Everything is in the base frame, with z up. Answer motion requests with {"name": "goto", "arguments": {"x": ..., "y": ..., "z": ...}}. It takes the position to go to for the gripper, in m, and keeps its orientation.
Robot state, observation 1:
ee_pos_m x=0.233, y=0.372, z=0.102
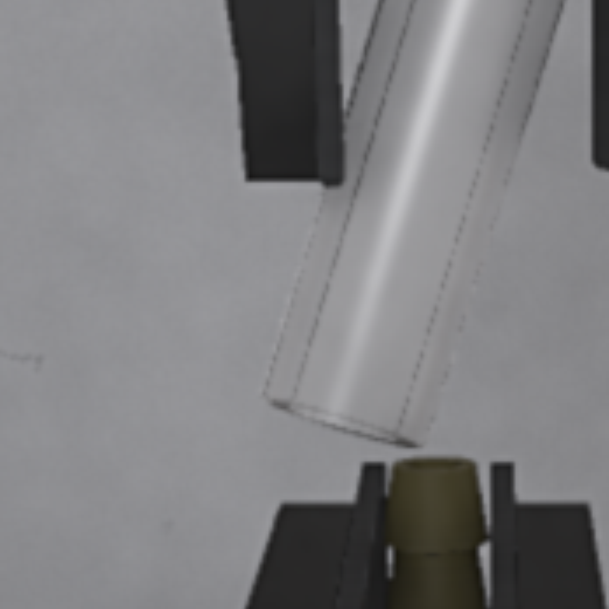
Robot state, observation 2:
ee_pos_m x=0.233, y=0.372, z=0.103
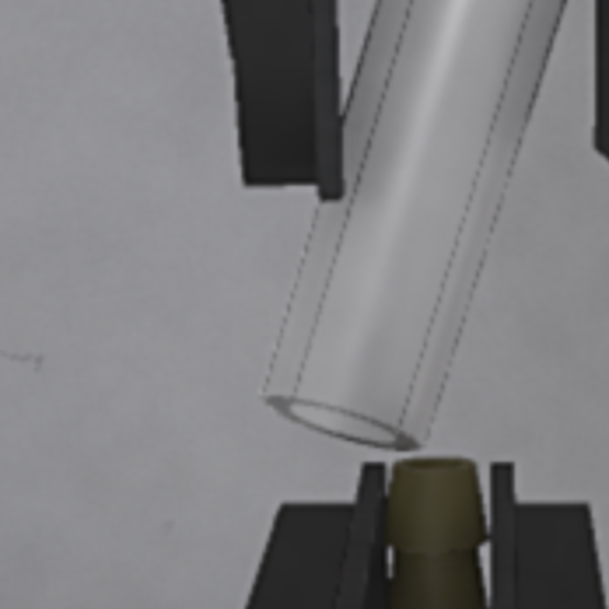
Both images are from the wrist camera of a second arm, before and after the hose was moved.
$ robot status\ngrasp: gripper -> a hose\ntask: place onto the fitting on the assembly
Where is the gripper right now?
x=0.233, y=0.372, z=0.103
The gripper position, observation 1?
x=0.233, y=0.372, z=0.102
